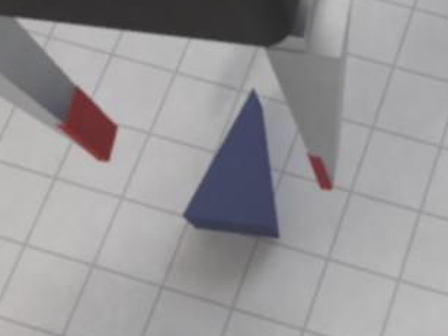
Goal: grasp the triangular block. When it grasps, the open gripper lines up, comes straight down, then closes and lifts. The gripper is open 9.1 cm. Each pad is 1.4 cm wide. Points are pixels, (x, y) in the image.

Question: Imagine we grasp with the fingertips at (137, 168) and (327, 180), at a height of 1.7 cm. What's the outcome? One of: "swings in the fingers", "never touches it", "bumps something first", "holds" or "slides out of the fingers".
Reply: holds
